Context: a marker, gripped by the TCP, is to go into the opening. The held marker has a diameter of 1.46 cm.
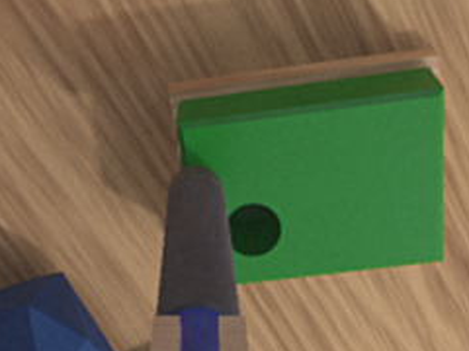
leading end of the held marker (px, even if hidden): (196,192)
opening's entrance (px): (252,230)
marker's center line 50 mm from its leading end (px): (197,247)
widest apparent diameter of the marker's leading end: 48 px
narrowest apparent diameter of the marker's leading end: 48 px
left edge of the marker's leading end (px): (172,192)
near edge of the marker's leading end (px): (195,168)
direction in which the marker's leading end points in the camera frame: [-0.01, -0.45, 0.89]
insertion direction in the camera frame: [0.02, -0.56, 0.83]
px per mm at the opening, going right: 3.7
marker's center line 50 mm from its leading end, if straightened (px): (190,275)
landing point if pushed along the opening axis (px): (196,189)

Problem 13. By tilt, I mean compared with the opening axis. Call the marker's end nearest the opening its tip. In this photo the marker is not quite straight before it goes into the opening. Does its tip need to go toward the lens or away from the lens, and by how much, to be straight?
Toward the lens, 7°

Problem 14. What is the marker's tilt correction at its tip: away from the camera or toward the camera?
The tip needs 7° toward the camera.

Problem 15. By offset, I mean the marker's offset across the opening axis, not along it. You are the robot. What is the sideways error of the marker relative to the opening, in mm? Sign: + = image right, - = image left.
-15.0 mm

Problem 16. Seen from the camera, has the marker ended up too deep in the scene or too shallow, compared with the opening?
Too shallow

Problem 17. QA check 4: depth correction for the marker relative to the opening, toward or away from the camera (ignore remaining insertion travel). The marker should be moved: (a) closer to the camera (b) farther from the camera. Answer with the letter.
b

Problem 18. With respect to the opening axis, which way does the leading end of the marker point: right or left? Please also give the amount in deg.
left, 2°

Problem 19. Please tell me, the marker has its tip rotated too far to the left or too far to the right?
Too far to the left.
